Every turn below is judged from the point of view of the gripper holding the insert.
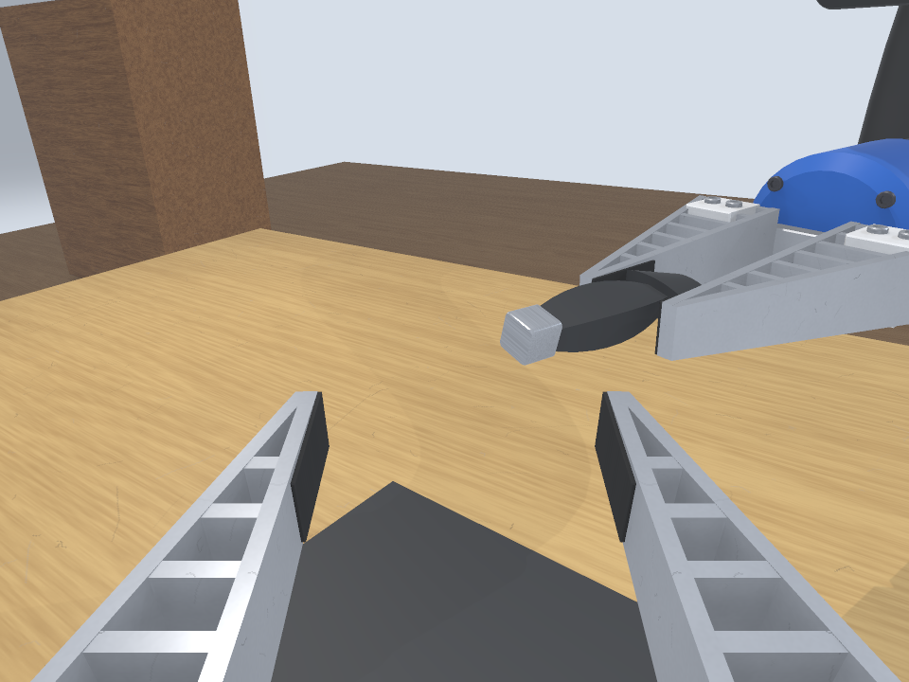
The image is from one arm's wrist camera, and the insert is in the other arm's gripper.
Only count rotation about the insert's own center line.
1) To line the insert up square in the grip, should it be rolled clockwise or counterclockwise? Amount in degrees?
14 degrees clockwise

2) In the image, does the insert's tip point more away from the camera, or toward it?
toward

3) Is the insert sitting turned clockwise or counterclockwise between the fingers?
counterclockwise
